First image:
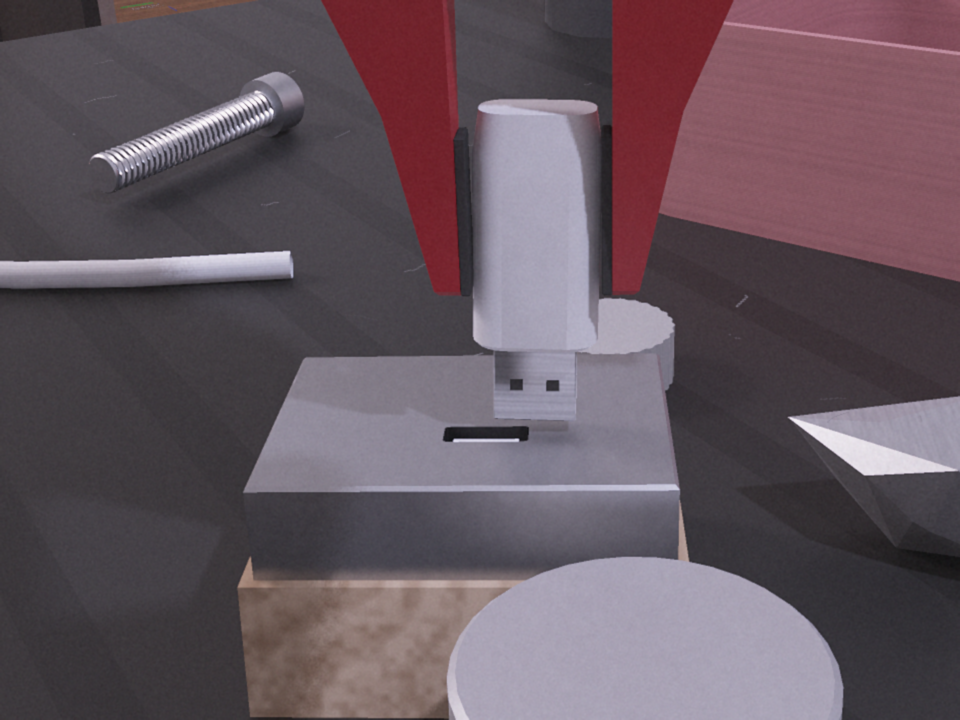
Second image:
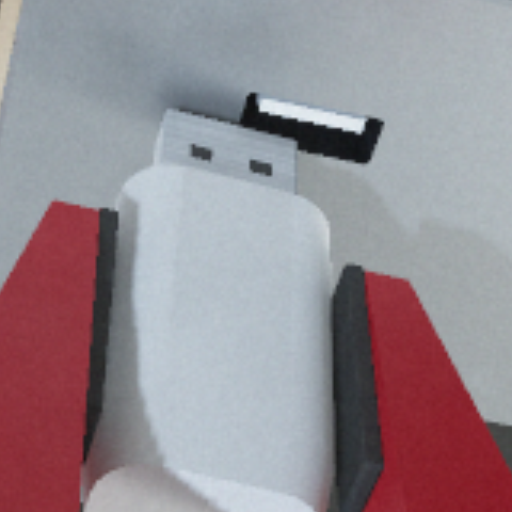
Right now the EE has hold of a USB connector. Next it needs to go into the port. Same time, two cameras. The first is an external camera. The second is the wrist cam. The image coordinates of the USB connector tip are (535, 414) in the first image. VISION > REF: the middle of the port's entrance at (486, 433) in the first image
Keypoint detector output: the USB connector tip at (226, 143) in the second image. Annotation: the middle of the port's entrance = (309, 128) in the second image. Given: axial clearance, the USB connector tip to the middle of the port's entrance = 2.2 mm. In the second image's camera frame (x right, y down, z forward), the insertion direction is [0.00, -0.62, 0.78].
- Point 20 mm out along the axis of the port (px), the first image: (481, 307)
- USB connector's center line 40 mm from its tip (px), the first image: (537, 149)
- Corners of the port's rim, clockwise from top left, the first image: (445, 426), (529, 426), (528, 441), (442, 441)
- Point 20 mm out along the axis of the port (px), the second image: (318, 268)
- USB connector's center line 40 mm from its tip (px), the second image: (206, 465)
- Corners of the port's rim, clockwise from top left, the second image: (249, 90), (385, 120), (368, 165), (234, 137)
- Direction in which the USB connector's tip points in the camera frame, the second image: [0.03, -0.62, 0.79]
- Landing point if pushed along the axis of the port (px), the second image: (226, 129)
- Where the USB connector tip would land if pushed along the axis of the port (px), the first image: (535, 427)

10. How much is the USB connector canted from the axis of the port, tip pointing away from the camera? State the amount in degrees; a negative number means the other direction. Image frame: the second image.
0

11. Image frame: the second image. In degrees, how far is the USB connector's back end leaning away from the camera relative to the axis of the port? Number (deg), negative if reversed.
0

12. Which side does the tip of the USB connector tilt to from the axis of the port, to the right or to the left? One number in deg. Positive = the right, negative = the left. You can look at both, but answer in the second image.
2

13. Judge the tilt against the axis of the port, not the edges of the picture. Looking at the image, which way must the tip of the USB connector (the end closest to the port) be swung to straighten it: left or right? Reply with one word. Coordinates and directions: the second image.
left

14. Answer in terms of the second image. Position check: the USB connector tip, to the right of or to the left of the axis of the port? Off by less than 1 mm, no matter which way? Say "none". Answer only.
Left

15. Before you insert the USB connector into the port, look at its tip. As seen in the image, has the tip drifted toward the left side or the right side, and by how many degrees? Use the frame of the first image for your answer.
The left side, 2 degrees

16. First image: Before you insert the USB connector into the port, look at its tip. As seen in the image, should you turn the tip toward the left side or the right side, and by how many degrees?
The right side, 2 degrees

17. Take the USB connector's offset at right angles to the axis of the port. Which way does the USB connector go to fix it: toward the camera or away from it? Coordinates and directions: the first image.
Toward the camera, 1.6 mm.
